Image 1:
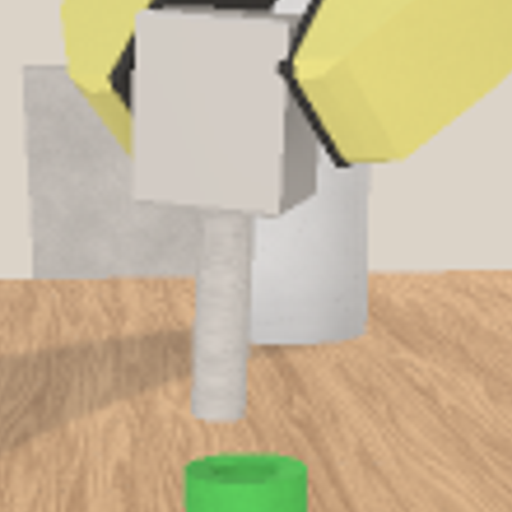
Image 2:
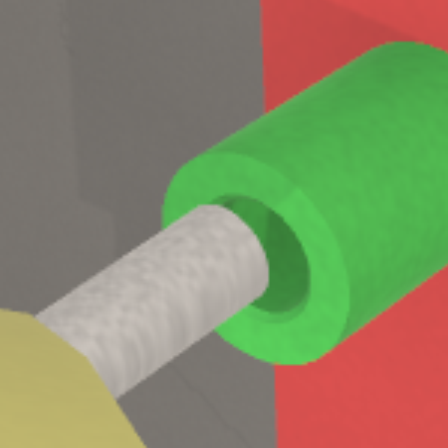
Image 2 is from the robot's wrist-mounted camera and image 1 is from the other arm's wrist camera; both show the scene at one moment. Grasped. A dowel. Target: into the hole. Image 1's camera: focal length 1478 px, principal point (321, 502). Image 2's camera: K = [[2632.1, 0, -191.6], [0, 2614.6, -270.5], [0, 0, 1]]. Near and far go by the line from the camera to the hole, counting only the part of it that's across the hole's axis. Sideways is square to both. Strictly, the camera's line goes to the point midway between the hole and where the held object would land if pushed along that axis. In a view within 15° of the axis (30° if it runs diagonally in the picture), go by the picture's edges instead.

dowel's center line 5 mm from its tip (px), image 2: (160, 298)
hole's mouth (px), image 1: (245, 467)

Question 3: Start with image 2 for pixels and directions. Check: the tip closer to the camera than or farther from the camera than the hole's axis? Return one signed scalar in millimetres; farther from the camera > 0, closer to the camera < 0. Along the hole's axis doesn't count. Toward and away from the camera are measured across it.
-3.8

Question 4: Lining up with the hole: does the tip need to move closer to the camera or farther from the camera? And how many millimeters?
3.8 mm farther
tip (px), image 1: (218, 413)

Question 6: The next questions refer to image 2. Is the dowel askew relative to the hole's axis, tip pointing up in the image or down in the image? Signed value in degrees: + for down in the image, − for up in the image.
-1

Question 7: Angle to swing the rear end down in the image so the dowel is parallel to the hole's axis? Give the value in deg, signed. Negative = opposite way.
-1
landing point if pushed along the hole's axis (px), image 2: (284, 214)
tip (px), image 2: (227, 252)
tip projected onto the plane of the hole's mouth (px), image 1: (219, 460)

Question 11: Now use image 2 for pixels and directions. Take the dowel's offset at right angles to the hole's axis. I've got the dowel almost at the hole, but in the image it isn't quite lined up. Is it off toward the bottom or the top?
top
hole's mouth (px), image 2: (253, 259)
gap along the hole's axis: 4.7 mm
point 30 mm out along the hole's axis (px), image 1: (240, 149)
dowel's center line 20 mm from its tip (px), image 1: (226, 208)

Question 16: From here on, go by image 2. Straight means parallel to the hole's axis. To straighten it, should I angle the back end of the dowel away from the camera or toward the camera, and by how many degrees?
Toward the camera, 6 degrees

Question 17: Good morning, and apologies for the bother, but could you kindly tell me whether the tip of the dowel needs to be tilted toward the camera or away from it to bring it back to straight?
Away
